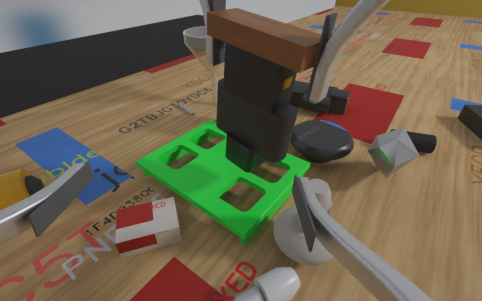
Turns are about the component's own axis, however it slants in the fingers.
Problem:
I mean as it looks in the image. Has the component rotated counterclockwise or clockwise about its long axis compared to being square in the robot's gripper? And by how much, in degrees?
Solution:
5 degrees clockwise
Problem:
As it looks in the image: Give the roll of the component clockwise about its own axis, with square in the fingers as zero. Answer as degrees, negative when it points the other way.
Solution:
5
